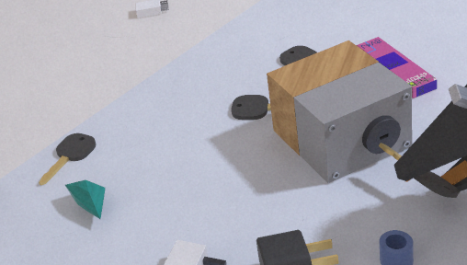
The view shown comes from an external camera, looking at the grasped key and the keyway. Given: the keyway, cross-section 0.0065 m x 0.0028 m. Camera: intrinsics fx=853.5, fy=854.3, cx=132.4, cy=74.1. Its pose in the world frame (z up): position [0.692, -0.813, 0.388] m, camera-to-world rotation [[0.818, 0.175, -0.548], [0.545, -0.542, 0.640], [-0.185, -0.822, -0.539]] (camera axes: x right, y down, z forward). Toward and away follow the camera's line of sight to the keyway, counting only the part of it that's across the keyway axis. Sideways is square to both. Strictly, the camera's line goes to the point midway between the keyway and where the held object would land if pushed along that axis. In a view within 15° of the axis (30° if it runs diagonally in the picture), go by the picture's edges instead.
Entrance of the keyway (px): (384, 136)
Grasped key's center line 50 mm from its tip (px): (441, 187)
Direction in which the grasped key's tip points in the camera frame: [-0.53, -0.46, 0.71]
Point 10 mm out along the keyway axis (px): (393, 144)
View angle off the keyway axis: 50°
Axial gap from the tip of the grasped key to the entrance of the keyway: 5.1 mm
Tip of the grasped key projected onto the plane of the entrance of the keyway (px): (375, 140)

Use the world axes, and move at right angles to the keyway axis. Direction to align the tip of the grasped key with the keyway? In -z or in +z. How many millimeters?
0.0 mm

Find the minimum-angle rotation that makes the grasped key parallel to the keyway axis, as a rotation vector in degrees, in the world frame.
[-3, -4, -9]

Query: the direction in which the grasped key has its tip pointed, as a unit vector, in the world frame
[-0.91, 0.41, 0.09]

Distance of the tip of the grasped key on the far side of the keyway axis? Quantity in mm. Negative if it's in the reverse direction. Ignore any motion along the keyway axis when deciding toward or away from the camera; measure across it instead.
-3.8

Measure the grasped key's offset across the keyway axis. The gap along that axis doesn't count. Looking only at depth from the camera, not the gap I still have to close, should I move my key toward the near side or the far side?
Toward the far side.

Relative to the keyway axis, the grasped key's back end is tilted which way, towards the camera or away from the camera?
Away

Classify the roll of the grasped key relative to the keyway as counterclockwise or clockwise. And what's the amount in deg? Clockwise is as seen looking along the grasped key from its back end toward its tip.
Unclear from this view: probably between 59° clockwise and 21° clockwise. I'd look again from closer, or from another side.
